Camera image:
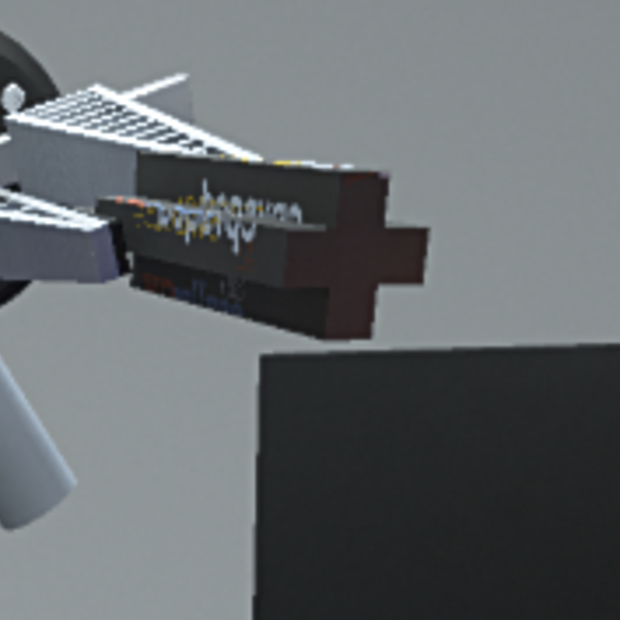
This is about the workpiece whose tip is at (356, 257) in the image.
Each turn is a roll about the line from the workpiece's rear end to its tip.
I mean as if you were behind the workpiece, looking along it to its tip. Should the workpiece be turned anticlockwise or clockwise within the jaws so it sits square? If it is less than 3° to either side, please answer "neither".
Clockwise
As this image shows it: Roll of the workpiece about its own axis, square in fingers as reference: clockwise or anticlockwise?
Clockwise
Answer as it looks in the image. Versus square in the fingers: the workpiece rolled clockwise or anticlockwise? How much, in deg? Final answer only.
Clockwise, 16°
